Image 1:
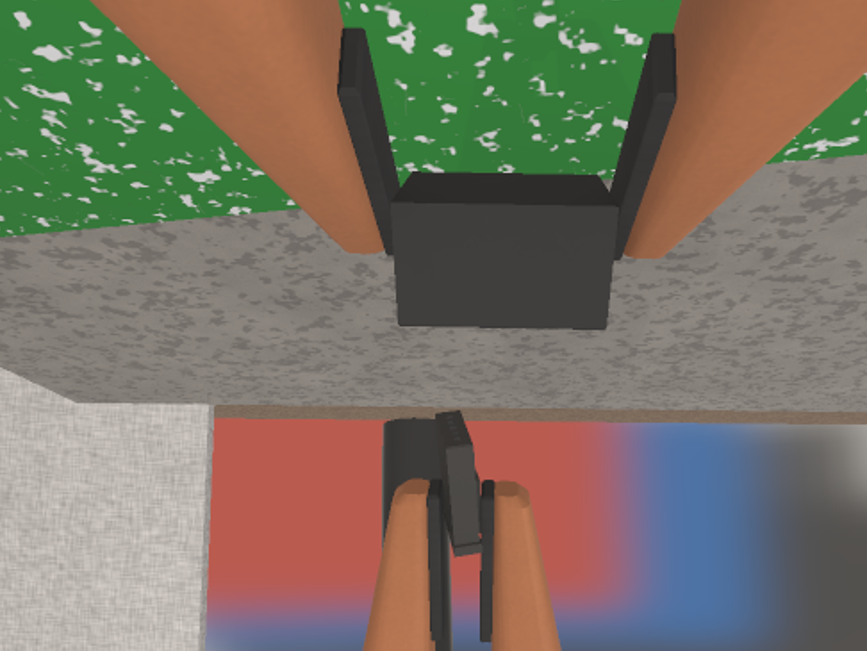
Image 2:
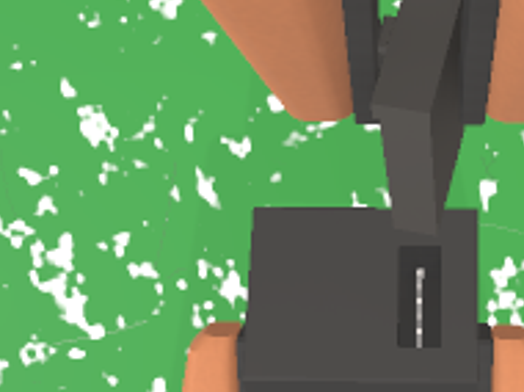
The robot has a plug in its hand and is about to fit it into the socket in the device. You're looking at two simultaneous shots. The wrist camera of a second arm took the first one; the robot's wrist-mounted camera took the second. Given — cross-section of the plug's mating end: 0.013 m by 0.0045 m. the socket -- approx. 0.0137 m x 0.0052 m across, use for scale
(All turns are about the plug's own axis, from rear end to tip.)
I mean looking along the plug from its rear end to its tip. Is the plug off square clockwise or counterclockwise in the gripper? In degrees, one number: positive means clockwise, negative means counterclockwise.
13

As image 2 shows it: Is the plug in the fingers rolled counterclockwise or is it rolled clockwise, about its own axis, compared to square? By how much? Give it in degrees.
13 deg clockwise
